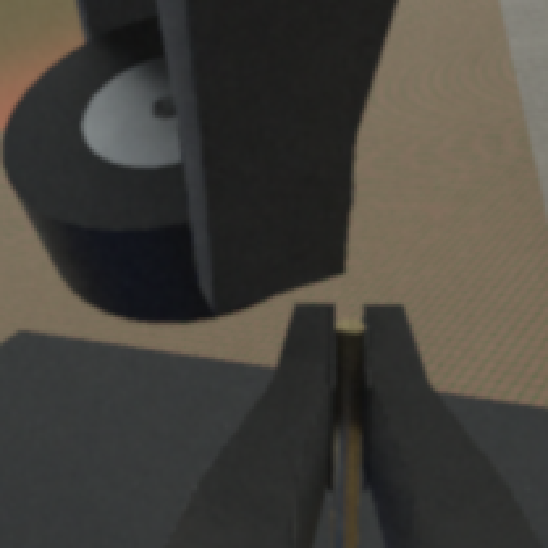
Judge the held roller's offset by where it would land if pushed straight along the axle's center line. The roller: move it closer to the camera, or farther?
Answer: Closer

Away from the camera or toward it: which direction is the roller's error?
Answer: Away from the camera.

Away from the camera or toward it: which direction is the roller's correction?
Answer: Toward the camera.

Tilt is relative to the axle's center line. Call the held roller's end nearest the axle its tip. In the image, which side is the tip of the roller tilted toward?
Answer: Right

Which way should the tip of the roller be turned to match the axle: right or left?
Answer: Left

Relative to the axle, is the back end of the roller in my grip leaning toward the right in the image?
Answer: No

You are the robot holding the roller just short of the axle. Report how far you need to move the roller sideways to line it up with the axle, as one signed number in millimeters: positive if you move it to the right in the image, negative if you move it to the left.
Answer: +19.8 mm

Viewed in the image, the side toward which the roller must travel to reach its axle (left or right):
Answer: Right

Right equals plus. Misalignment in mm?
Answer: -19.8 mm

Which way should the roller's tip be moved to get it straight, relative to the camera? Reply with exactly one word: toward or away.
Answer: toward

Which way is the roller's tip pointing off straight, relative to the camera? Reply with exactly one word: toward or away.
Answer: away

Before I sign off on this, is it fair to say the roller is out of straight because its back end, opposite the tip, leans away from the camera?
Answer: No
